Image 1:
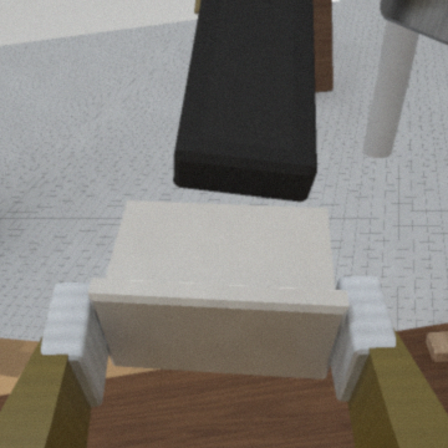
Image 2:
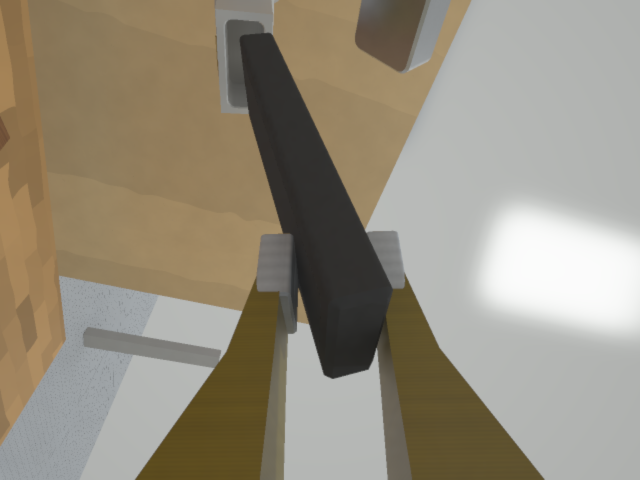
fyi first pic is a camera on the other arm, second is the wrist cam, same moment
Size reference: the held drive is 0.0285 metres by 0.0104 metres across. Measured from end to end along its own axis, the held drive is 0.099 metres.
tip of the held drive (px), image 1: (242, 182)
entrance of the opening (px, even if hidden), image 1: (226, 240)
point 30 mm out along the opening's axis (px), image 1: (234, 148)
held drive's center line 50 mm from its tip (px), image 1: (254, 34)
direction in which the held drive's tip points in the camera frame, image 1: [-0.09, 0.86, -0.50]
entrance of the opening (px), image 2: (244, 67)
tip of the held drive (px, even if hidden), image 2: (259, 77)
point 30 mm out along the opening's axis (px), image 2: (245, 112)
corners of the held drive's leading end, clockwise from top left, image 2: (243, 37), (268, 35), (273, 110), (252, 113)
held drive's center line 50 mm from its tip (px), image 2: (293, 170)
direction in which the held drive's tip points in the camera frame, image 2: [-0.27, -0.73, 0.63]
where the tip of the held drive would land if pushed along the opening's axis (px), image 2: (258, 61)
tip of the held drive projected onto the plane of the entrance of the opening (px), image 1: (239, 222)

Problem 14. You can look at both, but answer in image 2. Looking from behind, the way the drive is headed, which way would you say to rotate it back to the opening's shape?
Clockwise.

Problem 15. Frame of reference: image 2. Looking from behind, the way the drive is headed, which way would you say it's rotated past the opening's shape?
Counterclockwise.

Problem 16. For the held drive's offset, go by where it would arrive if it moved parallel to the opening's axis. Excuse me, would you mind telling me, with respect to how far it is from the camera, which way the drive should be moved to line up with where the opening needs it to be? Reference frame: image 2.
Farther from the camera

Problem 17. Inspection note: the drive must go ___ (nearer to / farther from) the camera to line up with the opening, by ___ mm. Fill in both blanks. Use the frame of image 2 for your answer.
Farther from, 2.5 mm

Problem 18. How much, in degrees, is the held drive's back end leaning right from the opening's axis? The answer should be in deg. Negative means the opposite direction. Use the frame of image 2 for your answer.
+8
